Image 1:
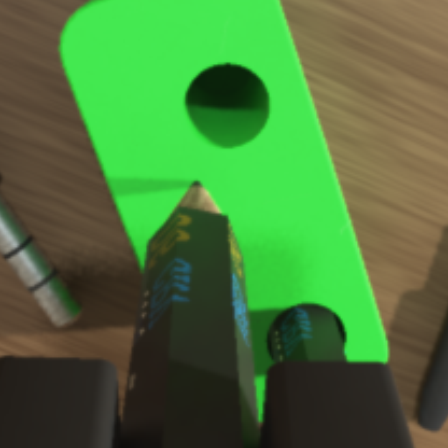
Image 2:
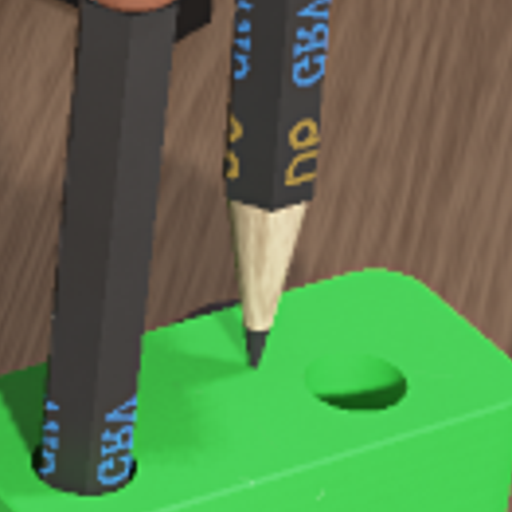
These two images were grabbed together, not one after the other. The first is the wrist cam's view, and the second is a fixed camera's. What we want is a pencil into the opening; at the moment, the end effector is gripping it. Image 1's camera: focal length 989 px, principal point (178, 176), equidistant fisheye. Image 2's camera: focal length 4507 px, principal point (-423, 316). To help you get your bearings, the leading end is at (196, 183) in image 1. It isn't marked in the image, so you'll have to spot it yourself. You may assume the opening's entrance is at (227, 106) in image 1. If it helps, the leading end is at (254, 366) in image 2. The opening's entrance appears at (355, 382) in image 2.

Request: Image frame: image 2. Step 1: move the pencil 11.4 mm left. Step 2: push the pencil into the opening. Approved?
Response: Not yet. That move goes the wrong way. Swing the pencil's tail end 2° right, pivoting on its leading end. Shift the pencil 11.4 mm right. Then push it straight in.
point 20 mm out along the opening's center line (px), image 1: (232, 140)
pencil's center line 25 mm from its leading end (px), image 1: (195, 252)
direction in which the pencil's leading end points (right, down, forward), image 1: [0.02, -0.30, 0.95]
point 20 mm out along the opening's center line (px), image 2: (376, 232)
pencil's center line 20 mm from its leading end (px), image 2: (265, 217)
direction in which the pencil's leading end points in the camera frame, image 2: [0.02, 0.83, 0.56]
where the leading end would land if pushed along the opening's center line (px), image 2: (253, 367)
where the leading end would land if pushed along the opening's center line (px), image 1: (196, 183)
